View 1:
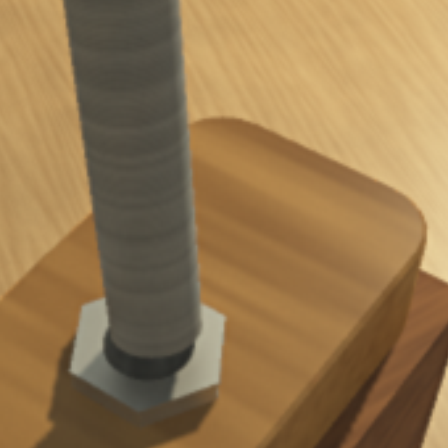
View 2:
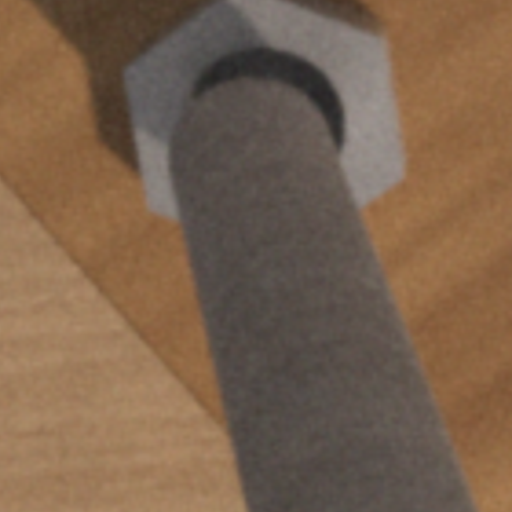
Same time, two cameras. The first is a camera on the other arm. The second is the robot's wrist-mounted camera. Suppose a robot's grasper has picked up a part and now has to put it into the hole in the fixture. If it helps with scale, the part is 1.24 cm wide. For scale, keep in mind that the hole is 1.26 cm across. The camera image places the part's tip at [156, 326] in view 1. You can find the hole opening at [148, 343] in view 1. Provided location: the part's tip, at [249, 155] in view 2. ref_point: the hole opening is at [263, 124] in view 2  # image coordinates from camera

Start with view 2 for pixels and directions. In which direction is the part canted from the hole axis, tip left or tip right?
left
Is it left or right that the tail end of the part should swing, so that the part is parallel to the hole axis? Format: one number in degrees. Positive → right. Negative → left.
-11
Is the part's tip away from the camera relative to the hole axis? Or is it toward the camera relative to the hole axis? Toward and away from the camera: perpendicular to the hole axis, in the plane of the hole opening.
away
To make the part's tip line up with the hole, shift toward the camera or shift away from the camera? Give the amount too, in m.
toward, 0.001 m
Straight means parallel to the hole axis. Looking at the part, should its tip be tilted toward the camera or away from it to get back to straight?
toward
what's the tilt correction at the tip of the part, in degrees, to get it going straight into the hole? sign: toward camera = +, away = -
+4°
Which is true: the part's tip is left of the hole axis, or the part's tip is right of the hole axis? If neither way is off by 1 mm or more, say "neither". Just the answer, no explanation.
neither
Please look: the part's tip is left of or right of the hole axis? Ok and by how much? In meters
0.000 m
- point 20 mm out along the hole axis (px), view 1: [145, 241]
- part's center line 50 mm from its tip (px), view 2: [342, 455]
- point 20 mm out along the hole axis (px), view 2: [237, 227]
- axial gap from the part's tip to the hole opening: 0.004 m
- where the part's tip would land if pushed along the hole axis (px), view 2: [254, 135]
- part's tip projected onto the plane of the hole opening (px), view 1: [156, 345]
